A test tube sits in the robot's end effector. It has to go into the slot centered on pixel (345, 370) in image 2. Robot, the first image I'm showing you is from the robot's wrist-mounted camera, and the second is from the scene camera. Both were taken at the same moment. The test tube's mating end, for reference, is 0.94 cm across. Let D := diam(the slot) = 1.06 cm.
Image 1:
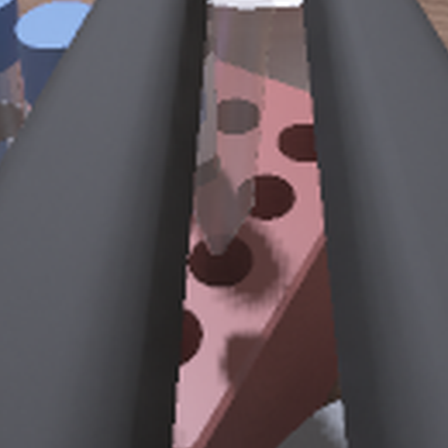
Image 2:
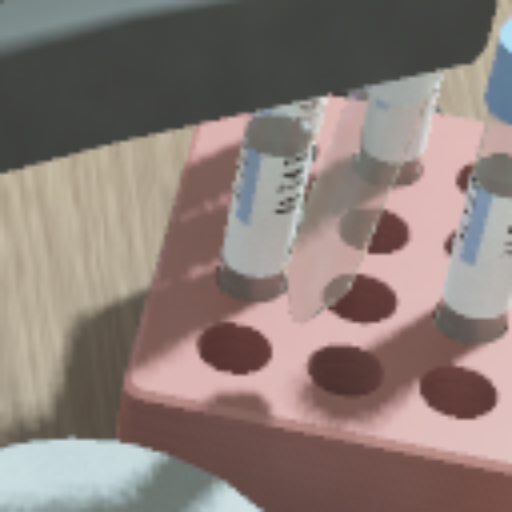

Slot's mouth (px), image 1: [220, 260]
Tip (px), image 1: [216, 248]
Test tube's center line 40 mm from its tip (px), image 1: [239, 7]
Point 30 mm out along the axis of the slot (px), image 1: [216, 110]
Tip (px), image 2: [299, 317]
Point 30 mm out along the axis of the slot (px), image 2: [382, 207]
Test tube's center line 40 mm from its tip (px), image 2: [386, 103]
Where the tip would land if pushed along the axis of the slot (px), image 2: [287, 378]
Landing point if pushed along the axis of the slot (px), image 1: [218, 306]
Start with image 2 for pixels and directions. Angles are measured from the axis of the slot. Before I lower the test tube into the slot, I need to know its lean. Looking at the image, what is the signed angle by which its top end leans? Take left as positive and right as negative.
-7°
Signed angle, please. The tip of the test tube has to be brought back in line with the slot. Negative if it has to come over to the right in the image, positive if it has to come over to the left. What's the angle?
-7°
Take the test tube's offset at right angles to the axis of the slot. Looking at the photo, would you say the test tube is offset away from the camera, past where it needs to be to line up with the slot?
No
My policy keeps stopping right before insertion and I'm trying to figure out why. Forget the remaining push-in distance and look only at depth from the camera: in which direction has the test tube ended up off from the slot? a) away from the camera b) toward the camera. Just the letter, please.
b
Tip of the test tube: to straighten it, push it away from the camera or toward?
Toward
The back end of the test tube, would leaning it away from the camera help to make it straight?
Yes
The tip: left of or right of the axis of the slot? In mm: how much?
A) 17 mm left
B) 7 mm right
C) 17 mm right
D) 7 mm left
D
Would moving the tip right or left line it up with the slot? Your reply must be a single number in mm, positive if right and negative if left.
7
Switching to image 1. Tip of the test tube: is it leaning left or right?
Left.
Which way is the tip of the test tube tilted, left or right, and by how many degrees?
Left, 6 degrees
